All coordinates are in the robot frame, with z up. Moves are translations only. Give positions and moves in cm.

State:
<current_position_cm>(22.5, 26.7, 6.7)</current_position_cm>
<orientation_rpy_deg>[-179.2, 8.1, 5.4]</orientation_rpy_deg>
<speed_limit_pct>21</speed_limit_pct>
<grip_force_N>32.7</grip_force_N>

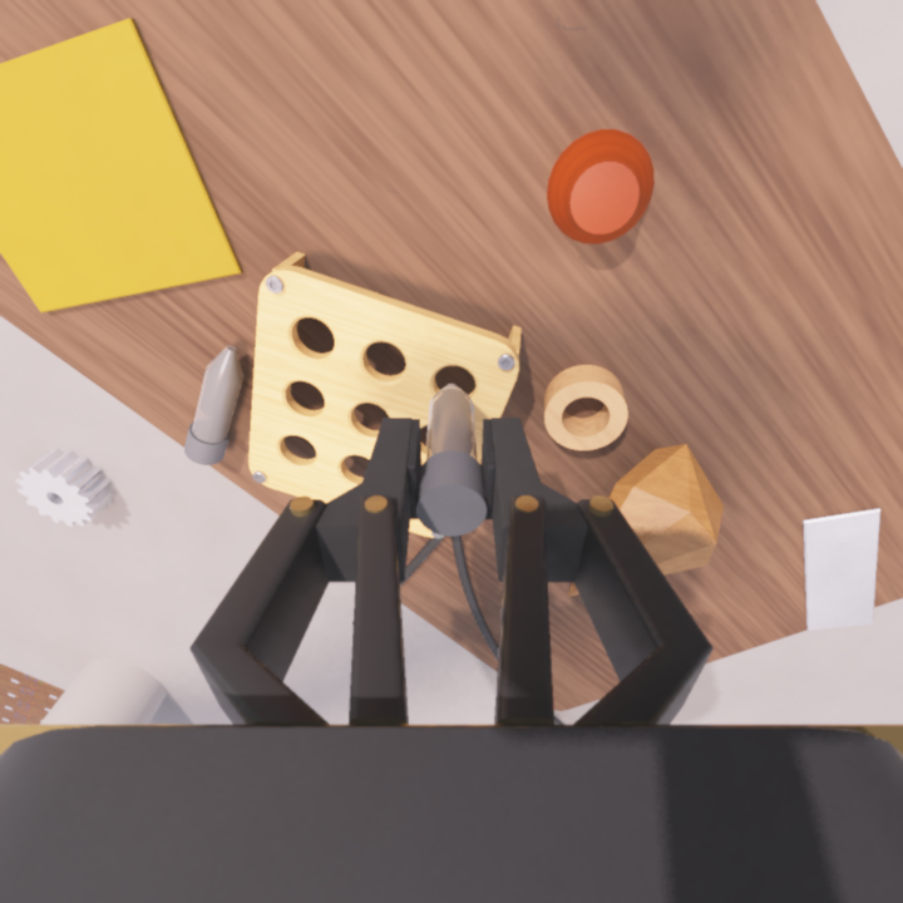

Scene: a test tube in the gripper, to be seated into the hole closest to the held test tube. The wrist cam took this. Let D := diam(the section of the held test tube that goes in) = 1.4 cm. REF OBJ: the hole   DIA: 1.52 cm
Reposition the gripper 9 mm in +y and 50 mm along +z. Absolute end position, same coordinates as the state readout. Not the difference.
(22.5, 27.6, 11.7)

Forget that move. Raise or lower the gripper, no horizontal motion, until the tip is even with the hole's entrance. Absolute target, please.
(22.5, 26.7, 6.1)
